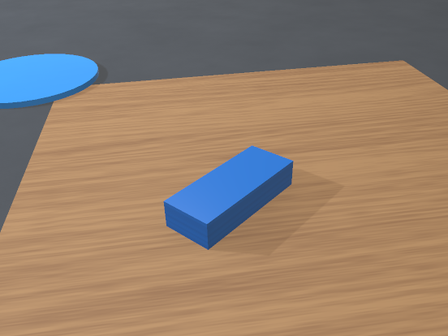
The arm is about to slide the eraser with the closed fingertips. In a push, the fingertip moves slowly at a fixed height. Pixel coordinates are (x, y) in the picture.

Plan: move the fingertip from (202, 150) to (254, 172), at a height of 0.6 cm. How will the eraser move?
It slides, and turns clockwise by about 30° (seen from above).
